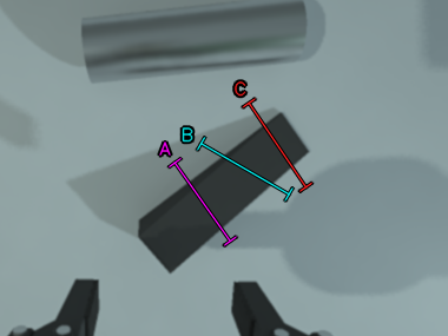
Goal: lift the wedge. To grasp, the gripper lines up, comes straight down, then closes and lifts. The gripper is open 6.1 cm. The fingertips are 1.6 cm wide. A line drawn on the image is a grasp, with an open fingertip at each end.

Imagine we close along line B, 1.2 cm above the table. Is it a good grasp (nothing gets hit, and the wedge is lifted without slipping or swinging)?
No.
